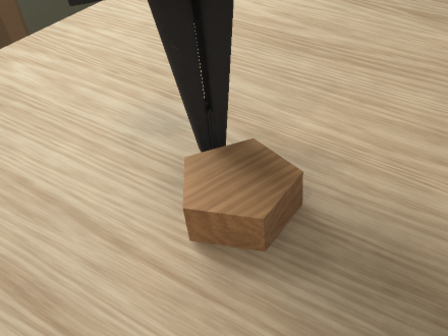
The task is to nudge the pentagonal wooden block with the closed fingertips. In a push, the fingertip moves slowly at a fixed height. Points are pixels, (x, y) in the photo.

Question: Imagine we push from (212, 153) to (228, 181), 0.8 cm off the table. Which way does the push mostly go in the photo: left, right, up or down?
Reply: down

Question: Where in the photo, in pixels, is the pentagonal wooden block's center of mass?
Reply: (239, 193)

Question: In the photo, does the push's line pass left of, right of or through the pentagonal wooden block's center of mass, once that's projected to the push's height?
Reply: Through it

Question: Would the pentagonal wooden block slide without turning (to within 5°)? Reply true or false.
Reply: true
